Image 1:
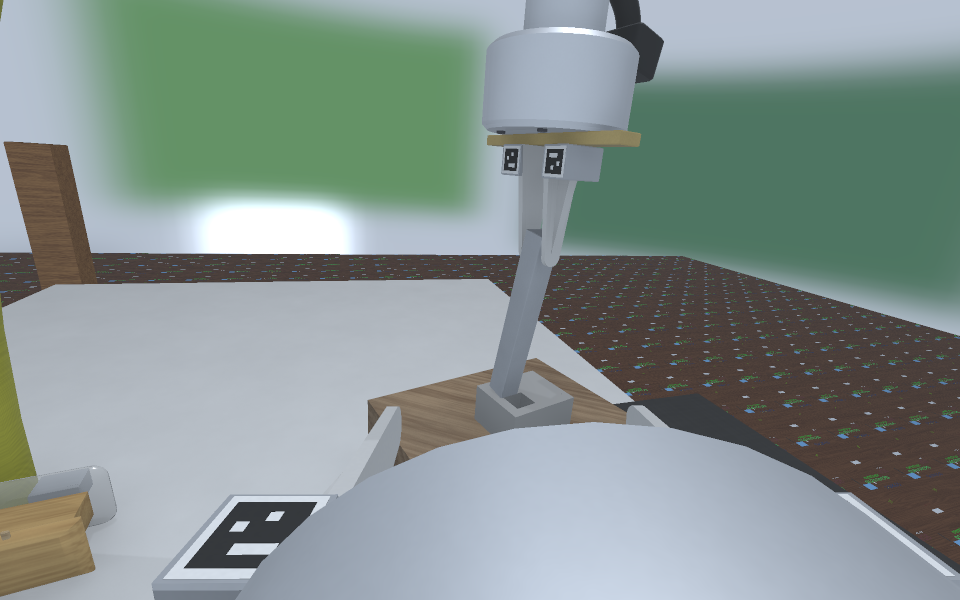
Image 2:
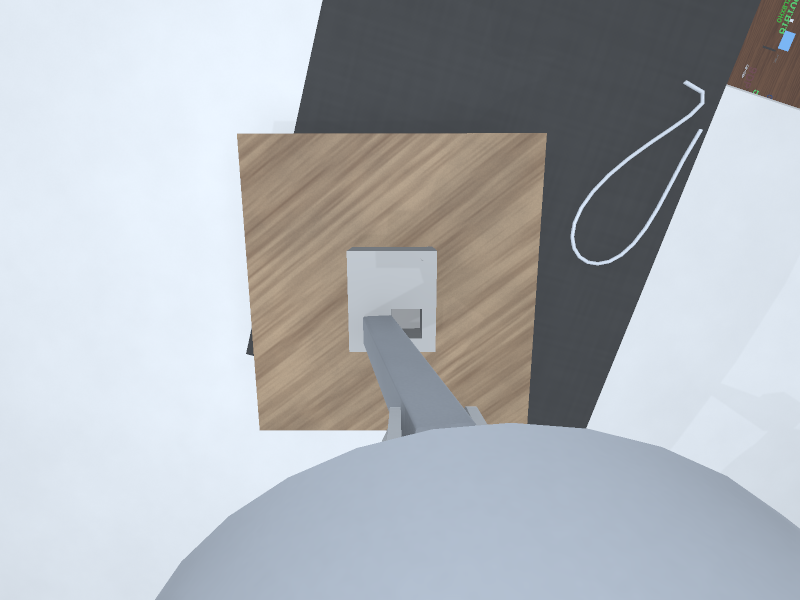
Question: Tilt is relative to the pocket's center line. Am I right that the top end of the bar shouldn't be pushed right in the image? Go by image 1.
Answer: Yes
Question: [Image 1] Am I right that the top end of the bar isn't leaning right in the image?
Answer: No
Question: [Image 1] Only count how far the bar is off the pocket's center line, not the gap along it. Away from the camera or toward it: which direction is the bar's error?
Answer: Away from the camera.
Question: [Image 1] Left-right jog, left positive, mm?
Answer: -12 mm
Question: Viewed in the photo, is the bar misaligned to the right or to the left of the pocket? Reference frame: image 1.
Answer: Left
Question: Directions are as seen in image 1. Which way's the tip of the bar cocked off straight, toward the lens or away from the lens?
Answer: Away
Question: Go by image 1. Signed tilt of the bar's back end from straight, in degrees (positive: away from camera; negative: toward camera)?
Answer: -8°
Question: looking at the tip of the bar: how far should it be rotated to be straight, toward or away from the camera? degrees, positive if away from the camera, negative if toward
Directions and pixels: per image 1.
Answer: -8°
